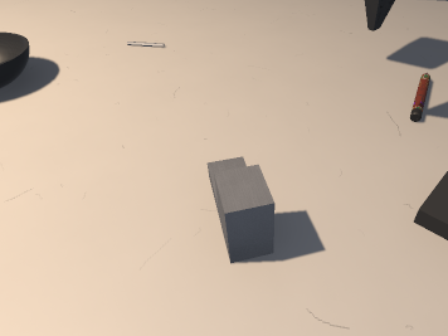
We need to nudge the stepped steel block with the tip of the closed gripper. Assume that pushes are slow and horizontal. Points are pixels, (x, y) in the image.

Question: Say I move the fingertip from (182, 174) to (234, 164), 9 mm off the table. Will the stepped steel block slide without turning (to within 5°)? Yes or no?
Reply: No
